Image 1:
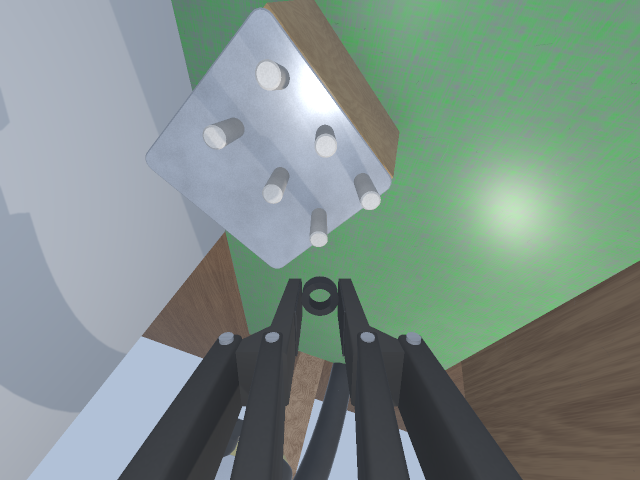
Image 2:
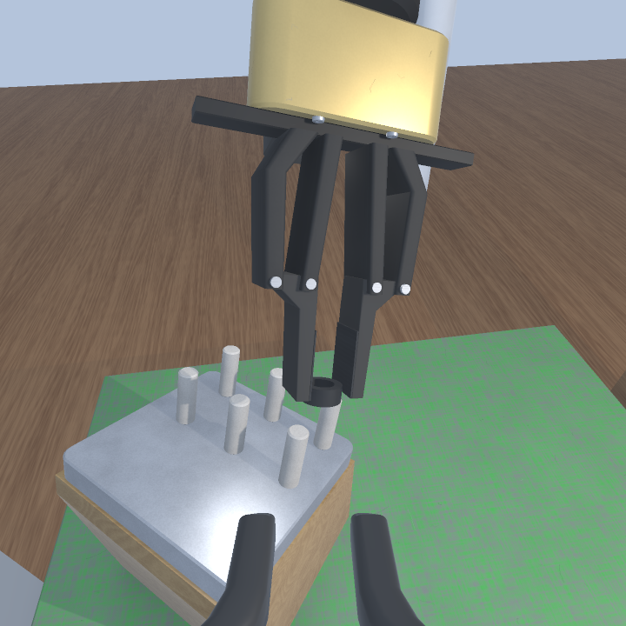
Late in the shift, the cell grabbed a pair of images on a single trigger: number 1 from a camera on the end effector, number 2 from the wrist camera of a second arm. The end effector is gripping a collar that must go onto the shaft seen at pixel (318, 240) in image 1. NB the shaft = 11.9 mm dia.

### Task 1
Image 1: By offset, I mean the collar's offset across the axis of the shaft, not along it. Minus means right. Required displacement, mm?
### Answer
1.4 mm
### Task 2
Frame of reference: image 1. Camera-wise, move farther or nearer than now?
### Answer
Nearer
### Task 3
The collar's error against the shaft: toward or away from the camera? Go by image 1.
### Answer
Away
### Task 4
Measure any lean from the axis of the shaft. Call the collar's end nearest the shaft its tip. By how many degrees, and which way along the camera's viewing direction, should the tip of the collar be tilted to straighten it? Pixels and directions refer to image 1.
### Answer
16° toward the camera
